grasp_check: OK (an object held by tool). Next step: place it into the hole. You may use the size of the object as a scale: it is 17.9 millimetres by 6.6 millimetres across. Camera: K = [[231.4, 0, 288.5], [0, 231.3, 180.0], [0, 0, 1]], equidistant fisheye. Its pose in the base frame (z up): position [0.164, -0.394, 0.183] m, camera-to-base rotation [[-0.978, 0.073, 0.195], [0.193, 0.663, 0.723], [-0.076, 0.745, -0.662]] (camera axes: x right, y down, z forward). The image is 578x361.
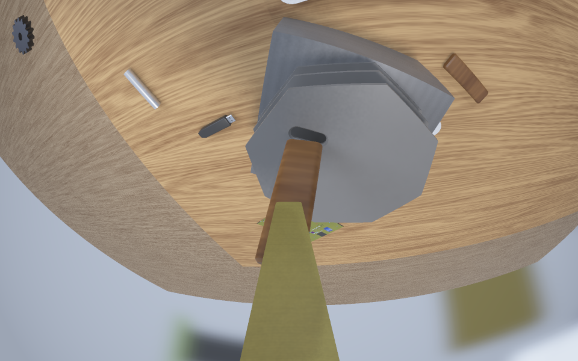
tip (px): (304, 143)
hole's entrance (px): (308, 136)
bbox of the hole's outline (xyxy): [290, 128, 326, 145]
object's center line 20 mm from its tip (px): (297, 176)
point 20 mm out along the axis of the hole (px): (304, 164)
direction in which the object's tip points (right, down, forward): [0.19, -0.81, 0.55]
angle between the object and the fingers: 16 degrees
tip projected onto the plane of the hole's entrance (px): (305, 139)
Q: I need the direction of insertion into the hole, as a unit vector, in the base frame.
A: [-0.07, 0.03, -1.00]
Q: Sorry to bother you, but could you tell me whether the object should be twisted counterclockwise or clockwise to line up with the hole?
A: Clockwise
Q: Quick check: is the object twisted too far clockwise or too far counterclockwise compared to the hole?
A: counterclockwise
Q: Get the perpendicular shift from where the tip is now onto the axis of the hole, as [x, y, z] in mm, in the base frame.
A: [-1.9, -1.8, 0.1]
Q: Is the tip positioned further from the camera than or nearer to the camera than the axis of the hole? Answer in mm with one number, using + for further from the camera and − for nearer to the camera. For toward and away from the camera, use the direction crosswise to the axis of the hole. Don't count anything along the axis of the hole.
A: 2.2
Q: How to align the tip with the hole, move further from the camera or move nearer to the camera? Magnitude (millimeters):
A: 2.2 mm nearer
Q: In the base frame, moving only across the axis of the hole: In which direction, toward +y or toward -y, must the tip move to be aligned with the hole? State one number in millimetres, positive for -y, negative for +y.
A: 1.8
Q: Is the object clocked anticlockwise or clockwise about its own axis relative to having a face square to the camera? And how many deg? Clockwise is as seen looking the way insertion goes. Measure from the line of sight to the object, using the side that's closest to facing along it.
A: 7 degrees anticlockwise
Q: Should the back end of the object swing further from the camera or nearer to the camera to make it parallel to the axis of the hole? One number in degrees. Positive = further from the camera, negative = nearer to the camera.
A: -8
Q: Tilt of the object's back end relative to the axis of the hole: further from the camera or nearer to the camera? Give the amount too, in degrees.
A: 8 degrees further
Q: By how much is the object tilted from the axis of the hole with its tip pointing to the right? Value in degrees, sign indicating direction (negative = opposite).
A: 2
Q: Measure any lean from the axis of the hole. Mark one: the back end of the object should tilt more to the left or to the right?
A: right
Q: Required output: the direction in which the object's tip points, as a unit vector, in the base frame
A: [-0.14, -0.10, -0.98]
